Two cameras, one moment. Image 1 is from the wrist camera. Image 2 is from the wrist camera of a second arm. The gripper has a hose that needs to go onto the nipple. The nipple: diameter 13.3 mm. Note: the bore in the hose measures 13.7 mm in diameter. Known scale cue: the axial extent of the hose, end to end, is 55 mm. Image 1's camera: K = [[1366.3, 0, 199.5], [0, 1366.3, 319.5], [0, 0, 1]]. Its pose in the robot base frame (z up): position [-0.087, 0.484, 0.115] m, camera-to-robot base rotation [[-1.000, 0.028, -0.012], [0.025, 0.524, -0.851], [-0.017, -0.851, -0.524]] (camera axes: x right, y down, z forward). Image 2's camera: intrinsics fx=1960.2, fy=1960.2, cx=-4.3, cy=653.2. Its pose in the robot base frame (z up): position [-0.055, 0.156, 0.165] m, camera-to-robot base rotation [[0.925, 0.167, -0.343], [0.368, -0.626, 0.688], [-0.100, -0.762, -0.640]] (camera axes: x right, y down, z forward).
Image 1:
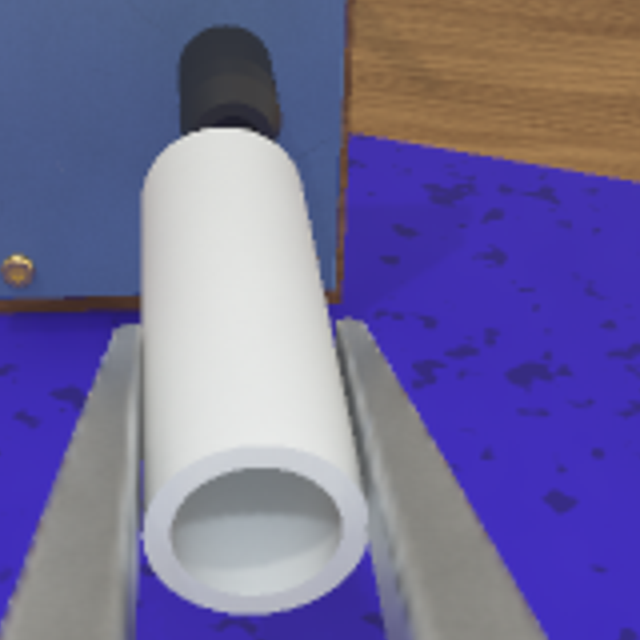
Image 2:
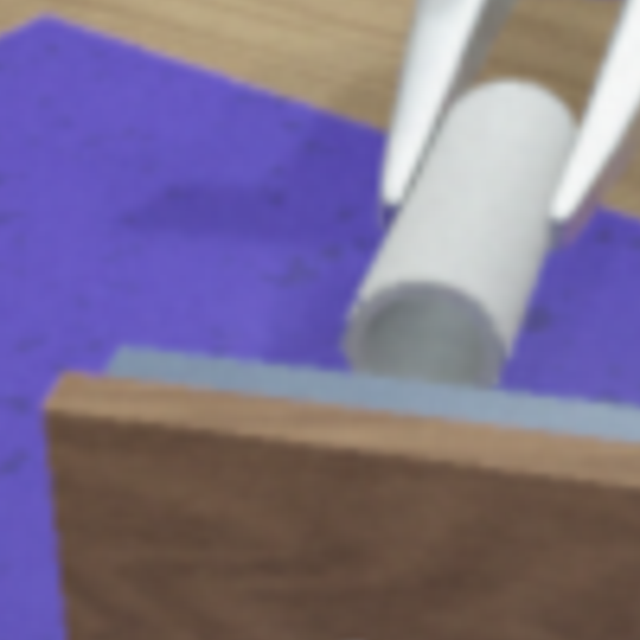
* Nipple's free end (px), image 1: (232,140)
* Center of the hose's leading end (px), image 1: (222,198)
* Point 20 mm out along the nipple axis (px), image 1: (240,213)
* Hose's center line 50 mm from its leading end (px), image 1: (252,493)
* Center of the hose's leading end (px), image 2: (422,351)
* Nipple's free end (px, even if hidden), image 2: (360,463)
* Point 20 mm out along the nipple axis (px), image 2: (403,364)
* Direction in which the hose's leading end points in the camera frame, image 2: [-0.36, 0.60, -0.72]
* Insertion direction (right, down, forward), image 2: [-0.37, 0.63, -0.69]
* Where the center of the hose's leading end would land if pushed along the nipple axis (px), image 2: (380,450)
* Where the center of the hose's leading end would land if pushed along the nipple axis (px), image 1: (216,126)

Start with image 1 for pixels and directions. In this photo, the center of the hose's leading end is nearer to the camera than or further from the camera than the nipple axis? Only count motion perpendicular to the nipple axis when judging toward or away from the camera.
Nearer

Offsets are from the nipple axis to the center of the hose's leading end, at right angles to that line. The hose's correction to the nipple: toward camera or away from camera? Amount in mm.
Away from camera, 2 mm.

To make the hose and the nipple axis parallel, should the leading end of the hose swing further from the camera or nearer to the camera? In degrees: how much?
Further, 2 degrees

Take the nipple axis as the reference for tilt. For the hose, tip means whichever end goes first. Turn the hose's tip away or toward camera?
away
